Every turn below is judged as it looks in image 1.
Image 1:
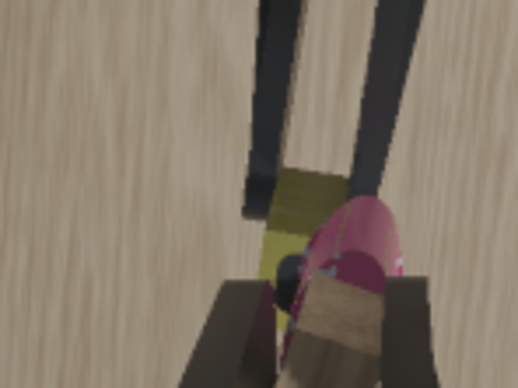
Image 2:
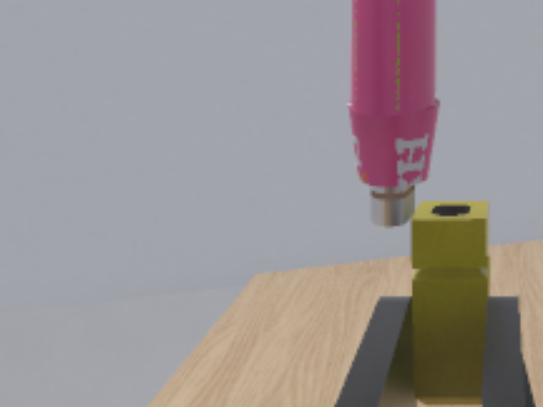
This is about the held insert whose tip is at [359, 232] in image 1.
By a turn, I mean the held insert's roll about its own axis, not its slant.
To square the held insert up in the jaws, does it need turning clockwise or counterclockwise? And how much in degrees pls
counterclockwise, 20°

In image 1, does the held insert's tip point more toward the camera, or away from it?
away

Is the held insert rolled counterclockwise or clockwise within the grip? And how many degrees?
clockwise, 20°
